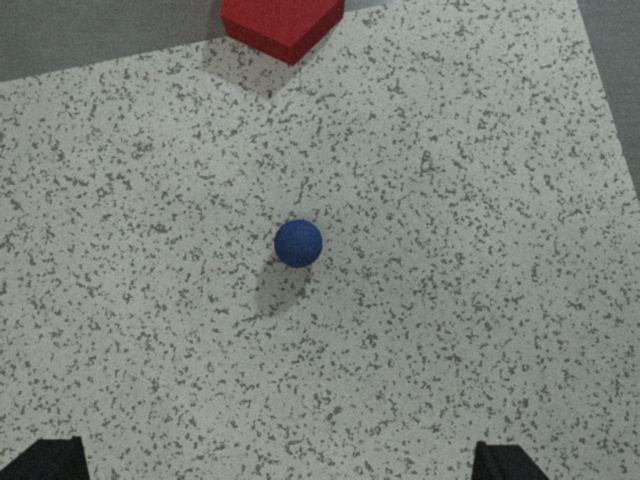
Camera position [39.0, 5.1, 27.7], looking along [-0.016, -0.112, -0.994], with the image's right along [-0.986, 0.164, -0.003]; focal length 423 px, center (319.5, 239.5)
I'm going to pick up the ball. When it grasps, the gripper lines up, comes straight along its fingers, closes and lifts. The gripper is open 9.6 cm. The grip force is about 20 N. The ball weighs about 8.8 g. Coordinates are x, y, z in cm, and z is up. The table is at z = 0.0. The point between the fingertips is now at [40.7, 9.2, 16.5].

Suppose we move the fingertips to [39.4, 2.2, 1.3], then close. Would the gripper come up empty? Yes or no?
No
